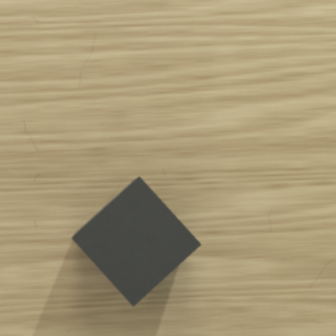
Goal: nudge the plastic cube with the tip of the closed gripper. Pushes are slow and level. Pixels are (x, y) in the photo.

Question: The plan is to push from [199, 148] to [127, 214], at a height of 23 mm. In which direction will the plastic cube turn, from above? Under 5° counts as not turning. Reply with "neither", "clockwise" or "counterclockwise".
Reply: counterclockwise
